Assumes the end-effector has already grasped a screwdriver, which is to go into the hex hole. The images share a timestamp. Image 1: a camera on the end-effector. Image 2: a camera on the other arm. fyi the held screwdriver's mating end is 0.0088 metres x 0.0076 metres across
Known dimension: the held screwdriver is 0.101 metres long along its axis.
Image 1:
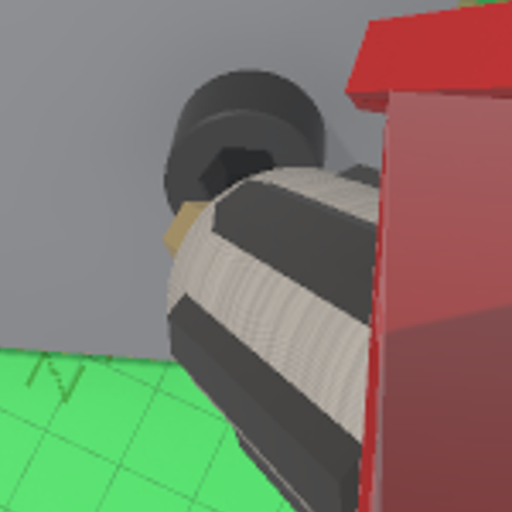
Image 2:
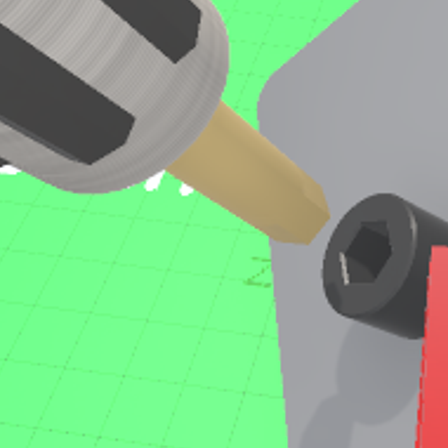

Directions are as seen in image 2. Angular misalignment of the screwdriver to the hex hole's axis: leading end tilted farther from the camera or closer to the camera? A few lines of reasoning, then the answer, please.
If it were straight, the screwdriver would be seen about 54° from end-on
It's seen about 29° from end-on
Its back end leans 54 - 29 = 25° closer to the camera, so its leading end points farther from the camera
Answer: Farther
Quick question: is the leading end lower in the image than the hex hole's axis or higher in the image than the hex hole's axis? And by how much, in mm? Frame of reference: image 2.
Higher, 1.0 mm
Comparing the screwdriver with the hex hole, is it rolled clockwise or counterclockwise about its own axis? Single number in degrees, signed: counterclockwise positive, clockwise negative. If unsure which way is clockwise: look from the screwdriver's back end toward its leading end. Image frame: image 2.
1
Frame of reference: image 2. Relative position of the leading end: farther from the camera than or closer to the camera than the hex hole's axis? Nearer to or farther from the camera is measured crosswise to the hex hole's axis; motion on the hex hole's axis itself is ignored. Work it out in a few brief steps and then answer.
Image 2: leading end at [300, 215], hex hole at [365, 252]
Image 1: leading end at [204, 237], hex hole at [243, 184]
Let g be the gap along the axis, d the offset away from image 2's camera, and s the offset downward in image 2
s ≈ -1.0 mm
In image 2 it looks 9.5 mm out along the axis: 0.76 g + 0.66 d = 9.5
In image 1 it looks -3.1 mm across the axis (right is positive): -0.68 d + 0.74 s = -3.1
Solving: g = 9.5 mm, d = 3.5 mm
Answer: Farther
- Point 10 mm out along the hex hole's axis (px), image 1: [236, 228]
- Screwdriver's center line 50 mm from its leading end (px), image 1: [327, 317]
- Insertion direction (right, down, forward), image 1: [-0.02, -0.30, 0.95]
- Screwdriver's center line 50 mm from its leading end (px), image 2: [43, 23]
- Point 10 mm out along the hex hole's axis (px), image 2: [309, 228]
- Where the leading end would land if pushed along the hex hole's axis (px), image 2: [353, 238]
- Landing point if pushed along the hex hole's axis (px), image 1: [212, 195]
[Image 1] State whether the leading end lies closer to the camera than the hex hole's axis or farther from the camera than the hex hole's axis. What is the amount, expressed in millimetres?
Farther, 1.9 mm
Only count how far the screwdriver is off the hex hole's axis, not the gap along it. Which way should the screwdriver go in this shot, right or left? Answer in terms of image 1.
It should go right.
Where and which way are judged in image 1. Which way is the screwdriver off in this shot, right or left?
It's off to the left.
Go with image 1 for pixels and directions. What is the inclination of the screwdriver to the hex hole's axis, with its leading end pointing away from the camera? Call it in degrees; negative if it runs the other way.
23
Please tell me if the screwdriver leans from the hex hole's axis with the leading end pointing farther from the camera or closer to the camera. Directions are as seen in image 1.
Farther
